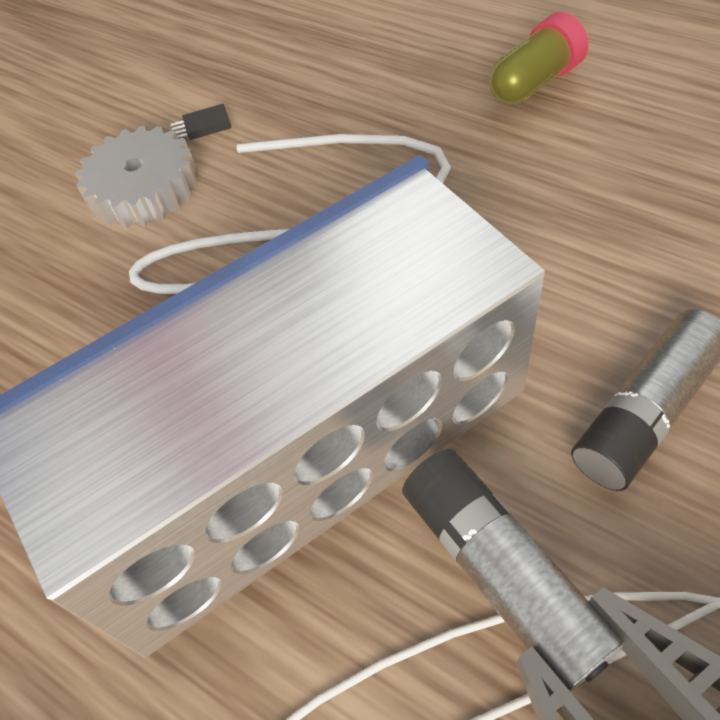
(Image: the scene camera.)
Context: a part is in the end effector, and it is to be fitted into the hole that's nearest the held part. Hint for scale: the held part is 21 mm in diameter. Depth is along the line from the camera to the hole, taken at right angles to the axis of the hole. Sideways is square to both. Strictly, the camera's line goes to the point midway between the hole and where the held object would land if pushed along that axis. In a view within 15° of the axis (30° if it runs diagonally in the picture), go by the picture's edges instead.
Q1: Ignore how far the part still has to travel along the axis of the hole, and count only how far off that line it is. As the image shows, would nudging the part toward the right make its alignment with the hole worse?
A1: No
